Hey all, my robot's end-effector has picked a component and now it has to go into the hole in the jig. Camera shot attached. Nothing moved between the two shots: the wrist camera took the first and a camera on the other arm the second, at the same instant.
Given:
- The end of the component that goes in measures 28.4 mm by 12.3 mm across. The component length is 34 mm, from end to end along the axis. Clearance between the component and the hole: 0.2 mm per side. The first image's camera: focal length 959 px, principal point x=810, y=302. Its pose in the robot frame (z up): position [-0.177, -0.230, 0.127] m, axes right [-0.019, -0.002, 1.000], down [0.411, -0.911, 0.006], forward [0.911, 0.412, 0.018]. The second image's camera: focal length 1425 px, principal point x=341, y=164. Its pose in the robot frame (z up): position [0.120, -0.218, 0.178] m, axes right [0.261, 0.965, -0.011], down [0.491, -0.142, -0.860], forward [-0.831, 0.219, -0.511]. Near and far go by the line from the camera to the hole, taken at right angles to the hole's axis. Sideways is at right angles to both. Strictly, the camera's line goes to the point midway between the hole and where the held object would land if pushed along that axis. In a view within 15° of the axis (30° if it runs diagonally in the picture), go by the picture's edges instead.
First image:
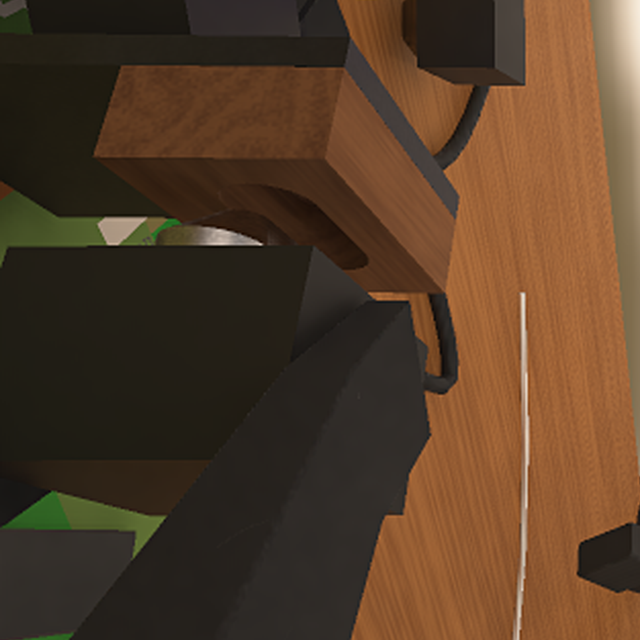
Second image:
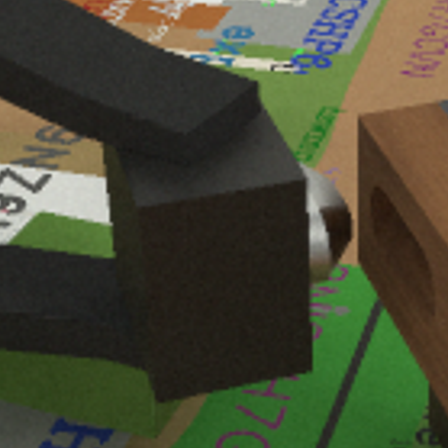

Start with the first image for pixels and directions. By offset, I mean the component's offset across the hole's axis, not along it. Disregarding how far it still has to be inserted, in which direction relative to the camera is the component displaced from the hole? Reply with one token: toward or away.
toward
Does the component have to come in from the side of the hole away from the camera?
No
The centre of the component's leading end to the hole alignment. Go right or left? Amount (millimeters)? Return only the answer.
Right, 4 mm
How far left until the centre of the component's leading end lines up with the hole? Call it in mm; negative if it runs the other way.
-4
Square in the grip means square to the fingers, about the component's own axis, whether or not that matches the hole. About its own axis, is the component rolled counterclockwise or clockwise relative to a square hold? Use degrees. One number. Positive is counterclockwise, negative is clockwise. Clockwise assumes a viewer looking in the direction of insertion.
0
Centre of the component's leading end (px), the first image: x=262, y=232
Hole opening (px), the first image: x=299, y=231
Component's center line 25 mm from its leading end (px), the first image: x=219, y=416
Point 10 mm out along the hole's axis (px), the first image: x=285, y=294
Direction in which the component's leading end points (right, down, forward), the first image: [0.00, -0.93, 0.37]
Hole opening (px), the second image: x=401, y=252
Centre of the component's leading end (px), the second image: x=340, y=209
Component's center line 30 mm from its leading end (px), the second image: x=153, y=242
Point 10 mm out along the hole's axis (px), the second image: x=339, y=264
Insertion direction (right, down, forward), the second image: [0.95, -0.17, 0.26]
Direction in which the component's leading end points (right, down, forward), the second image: [0.95, -0.16, 0.26]
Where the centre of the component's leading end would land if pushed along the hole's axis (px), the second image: x=375, y=202
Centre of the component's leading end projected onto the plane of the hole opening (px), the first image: x=271, y=192
